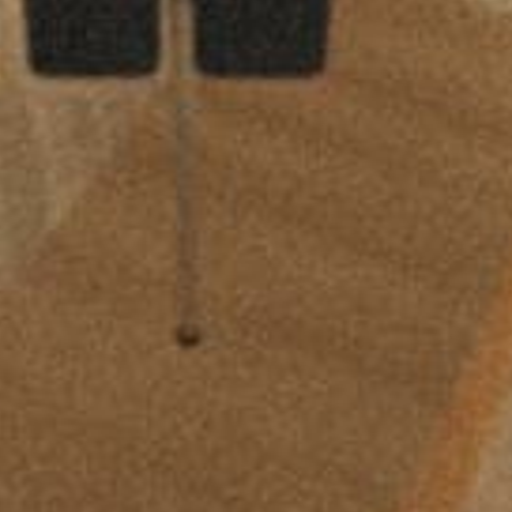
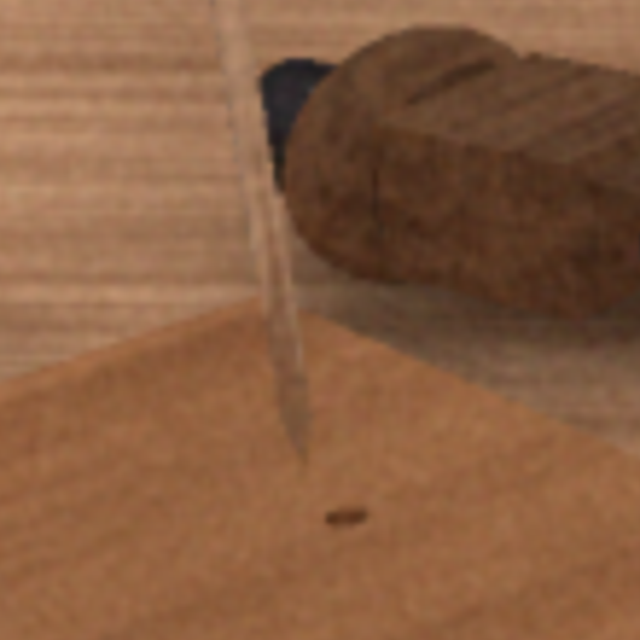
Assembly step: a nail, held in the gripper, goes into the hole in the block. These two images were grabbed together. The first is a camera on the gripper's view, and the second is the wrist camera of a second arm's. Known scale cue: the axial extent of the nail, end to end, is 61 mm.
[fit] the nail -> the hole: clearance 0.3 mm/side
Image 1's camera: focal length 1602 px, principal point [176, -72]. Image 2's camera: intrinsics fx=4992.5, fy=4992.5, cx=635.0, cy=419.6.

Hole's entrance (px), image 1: [188, 336]
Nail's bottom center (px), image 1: [189, 337]
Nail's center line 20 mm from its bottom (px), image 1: [185, 194]
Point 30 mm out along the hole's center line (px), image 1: [190, 93]
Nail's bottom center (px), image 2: [304, 464]
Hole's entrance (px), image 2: [347, 517]
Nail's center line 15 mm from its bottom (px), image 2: [262, 209]
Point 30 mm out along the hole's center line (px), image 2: [292, 5]
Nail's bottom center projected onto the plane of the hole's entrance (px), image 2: [309, 513]
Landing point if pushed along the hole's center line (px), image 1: [189, 358]
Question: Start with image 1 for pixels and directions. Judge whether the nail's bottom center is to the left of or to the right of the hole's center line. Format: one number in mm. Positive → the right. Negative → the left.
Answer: 0.1
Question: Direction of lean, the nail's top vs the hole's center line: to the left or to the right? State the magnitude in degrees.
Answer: 1 deg left
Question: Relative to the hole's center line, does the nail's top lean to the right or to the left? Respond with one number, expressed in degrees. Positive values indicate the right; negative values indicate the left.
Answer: -1
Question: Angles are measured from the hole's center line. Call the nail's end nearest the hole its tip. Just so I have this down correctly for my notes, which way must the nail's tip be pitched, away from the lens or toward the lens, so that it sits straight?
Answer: Toward
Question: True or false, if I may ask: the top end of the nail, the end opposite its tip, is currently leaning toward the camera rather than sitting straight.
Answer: True
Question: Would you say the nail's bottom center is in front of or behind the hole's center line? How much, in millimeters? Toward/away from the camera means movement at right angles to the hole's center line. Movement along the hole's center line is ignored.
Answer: 2.3 mm in front
